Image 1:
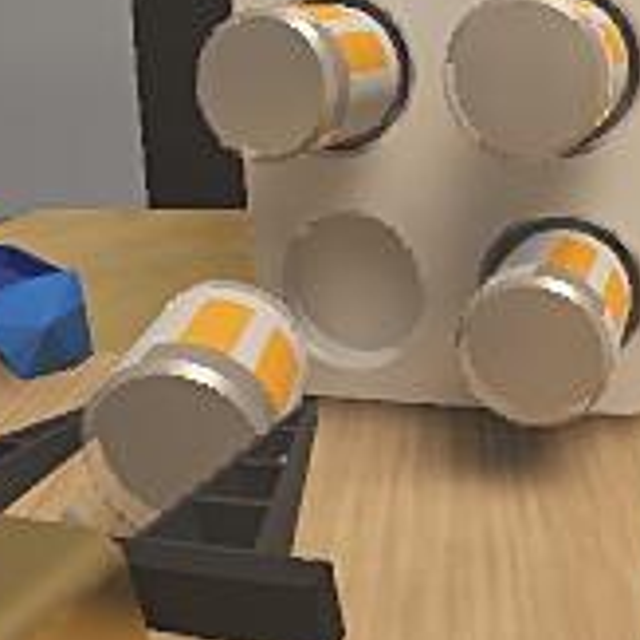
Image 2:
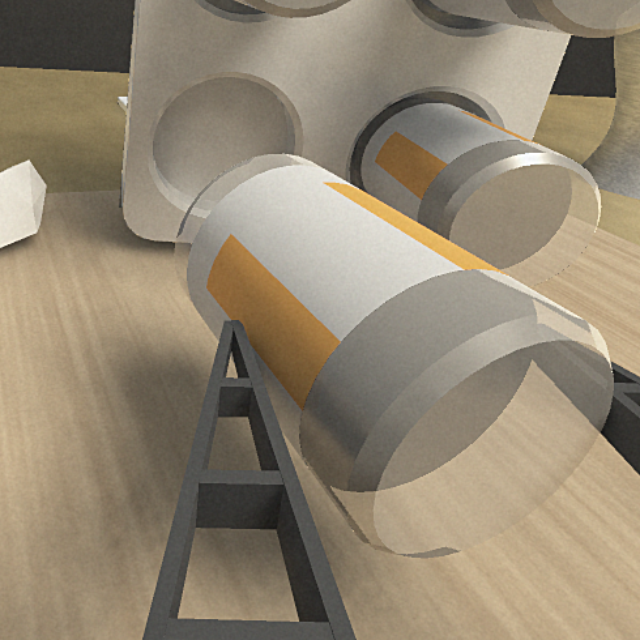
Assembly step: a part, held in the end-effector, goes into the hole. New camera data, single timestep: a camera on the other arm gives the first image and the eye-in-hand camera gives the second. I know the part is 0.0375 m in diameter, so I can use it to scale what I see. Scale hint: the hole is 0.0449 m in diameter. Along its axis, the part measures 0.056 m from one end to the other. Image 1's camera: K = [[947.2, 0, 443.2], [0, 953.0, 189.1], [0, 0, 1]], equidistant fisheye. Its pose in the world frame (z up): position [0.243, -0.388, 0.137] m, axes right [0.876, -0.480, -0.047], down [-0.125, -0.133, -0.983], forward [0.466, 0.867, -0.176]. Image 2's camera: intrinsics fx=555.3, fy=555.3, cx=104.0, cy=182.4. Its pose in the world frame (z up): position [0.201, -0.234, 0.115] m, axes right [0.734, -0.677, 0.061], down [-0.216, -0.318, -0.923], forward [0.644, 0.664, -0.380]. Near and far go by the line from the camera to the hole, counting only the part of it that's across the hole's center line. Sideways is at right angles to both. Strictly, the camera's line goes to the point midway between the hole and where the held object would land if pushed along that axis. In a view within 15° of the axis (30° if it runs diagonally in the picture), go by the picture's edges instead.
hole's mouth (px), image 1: (347, 290)
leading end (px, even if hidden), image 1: (231, 355)
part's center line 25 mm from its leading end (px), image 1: (209, 395)
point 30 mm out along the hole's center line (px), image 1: (306, 322)
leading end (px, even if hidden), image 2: (254, 235)
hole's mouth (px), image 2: (224, 149)
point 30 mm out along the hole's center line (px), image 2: (243, 186)
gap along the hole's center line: 62.9 mm
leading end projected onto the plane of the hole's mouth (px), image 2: (210, 141)
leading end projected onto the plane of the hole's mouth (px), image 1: (331, 282)

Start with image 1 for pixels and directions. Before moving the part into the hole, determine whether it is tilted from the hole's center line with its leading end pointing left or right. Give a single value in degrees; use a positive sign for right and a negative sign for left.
-17

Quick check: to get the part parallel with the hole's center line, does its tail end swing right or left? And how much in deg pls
17° left

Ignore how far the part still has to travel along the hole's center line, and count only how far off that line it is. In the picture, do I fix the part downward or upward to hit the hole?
Fix it downward in the picture.

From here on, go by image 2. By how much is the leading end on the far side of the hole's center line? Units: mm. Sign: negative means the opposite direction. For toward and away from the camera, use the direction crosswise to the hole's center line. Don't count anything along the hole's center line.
-4.4

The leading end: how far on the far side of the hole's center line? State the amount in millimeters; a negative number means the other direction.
-4.4
